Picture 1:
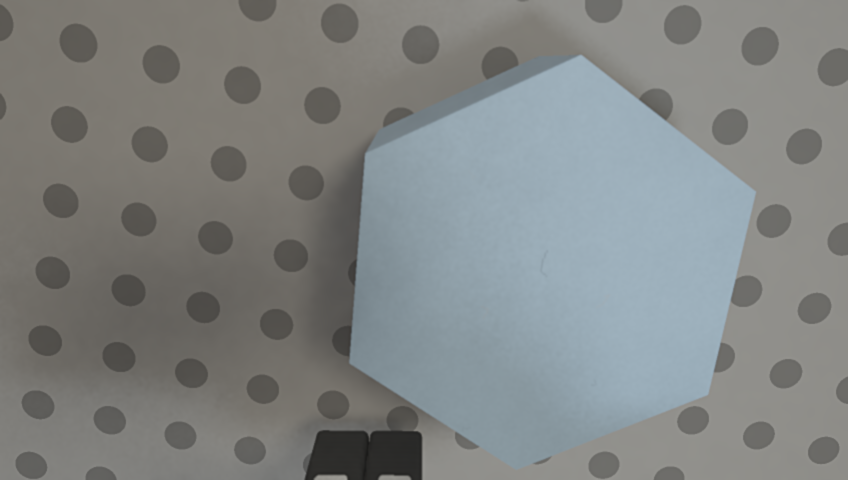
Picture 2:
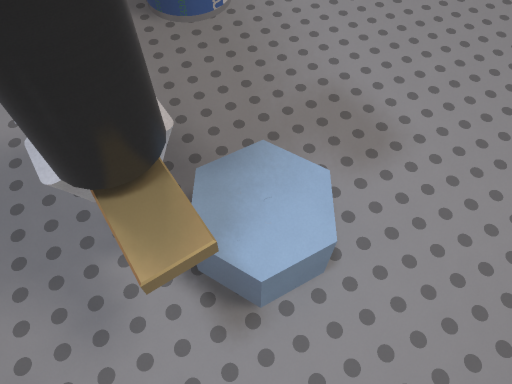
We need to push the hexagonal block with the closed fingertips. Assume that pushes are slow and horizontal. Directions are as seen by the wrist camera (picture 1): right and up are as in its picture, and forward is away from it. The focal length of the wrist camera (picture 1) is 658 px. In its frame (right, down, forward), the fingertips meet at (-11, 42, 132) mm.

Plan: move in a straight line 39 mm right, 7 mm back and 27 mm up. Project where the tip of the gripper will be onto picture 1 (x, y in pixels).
(572, 319)

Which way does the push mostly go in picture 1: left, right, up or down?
right

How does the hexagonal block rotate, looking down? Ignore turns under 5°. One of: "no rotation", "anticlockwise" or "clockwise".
anticlockwise
